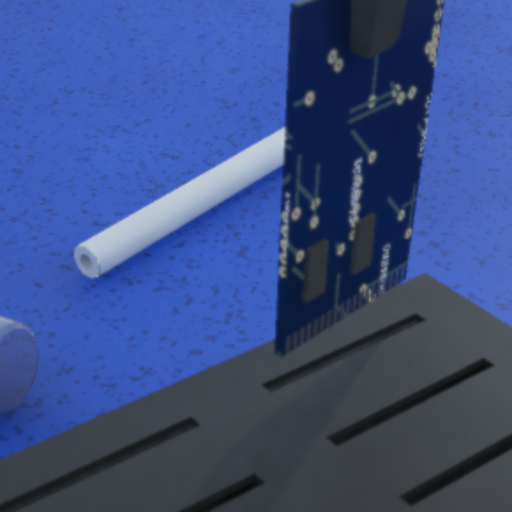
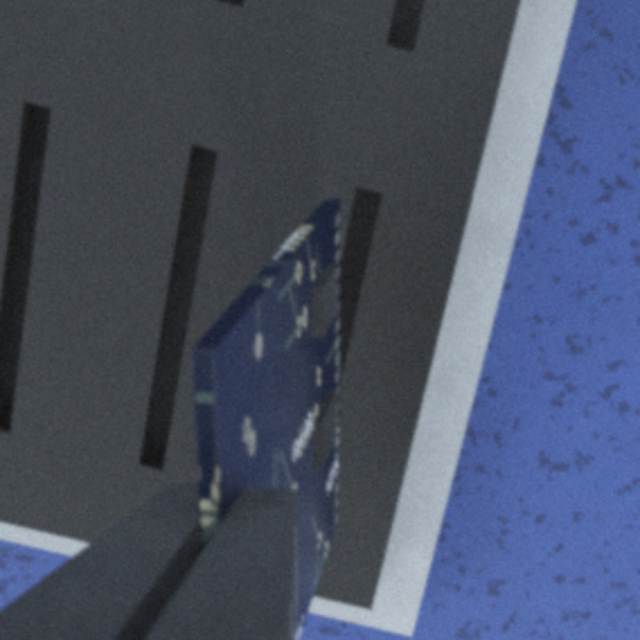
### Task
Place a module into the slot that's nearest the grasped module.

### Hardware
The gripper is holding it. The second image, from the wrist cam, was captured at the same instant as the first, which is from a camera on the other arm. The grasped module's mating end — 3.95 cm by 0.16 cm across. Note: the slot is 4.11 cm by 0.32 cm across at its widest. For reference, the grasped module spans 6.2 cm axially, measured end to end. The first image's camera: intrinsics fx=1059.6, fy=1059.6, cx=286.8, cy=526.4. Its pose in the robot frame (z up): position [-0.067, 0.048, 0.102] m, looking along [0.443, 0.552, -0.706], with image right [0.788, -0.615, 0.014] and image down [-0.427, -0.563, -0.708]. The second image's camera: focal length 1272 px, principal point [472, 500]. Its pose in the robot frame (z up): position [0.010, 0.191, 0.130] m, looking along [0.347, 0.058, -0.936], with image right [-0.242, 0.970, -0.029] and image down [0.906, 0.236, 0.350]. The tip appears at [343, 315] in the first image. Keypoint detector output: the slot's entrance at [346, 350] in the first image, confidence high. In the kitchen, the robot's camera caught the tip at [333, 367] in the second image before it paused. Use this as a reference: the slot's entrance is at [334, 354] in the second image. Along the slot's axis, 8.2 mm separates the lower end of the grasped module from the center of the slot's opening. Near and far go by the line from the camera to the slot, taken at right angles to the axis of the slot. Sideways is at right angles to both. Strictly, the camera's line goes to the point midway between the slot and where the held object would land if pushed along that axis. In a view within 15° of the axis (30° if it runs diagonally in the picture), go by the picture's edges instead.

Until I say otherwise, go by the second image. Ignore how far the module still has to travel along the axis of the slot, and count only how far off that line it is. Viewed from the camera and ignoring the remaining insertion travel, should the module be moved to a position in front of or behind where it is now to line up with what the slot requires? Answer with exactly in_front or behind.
behind
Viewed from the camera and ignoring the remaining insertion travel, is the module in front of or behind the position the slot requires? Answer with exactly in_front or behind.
in_front
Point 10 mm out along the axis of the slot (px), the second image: [322, 375]
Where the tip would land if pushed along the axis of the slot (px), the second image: [342, 350]
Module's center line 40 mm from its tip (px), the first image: [362, 113]
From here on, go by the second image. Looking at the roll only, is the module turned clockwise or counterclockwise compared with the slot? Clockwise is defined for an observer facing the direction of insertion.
Counterclockwise
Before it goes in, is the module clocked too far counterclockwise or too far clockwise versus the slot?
counterclockwise
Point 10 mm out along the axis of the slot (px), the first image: [349, 308]
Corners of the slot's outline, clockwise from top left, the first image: [260, 384], [416, 313], [426, 319], [270, 392]
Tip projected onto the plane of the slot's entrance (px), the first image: [341, 350]
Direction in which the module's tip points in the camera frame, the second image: [0.04, -0.39, 0.92]
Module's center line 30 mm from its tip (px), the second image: [289, 457]
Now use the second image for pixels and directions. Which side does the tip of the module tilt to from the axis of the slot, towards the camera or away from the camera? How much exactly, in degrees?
Towards, 2°
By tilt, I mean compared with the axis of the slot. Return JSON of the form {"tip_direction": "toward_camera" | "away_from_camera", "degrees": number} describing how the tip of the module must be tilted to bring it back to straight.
{"tip_direction": "away_from_camera", "degrees": 2}
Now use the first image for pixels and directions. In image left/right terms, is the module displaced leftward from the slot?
Yes
